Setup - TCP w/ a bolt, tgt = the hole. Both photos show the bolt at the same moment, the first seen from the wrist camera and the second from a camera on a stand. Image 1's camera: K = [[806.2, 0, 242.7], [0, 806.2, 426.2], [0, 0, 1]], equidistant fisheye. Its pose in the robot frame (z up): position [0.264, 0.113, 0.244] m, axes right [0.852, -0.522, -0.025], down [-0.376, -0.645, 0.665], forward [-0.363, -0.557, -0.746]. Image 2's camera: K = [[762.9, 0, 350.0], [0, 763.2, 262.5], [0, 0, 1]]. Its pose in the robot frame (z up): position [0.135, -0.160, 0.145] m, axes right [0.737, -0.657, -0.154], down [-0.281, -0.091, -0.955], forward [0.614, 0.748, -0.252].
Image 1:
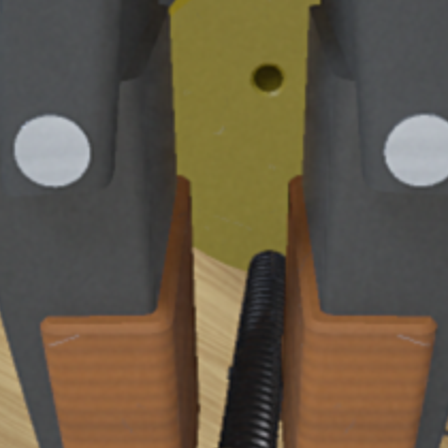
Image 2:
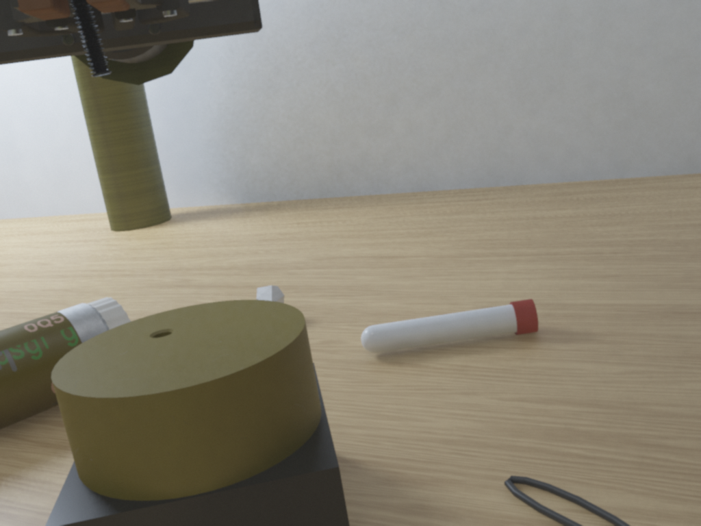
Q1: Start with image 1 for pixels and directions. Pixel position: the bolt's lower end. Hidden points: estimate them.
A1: [270, 268]
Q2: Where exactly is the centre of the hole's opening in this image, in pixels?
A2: [268, 79]
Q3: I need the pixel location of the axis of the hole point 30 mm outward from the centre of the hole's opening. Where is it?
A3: [269, 125]
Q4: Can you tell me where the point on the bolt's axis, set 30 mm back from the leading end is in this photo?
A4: [251, 417]
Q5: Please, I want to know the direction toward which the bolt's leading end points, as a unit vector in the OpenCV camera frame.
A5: [0.09, -0.66, 0.75]
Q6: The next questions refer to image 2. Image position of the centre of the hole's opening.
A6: [161, 333]
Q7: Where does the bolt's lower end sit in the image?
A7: [101, 75]
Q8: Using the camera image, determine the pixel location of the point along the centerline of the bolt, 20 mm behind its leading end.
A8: [81, 6]
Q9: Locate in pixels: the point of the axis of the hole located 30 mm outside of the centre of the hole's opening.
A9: [141, 245]
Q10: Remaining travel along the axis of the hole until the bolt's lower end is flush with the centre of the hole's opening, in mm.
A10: 83.5 mm
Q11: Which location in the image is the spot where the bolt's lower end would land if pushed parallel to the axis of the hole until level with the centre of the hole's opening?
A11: [161, 333]
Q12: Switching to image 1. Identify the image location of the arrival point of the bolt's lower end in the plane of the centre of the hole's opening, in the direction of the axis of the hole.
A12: [268, 80]
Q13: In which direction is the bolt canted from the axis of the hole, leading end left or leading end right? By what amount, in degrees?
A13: right, 4°
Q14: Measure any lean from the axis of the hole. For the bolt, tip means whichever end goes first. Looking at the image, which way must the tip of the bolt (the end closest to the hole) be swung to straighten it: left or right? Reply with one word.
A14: left
